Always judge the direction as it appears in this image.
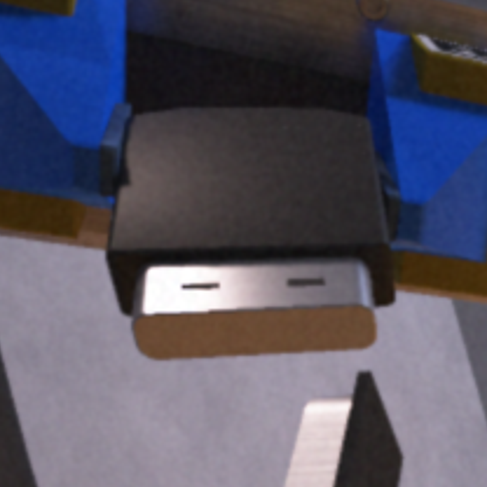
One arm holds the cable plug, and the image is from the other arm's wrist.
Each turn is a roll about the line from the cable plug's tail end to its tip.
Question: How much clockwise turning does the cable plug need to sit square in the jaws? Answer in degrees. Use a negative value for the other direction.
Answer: 12.0

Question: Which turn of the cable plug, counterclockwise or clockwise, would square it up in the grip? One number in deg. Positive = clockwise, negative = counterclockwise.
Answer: 12.0
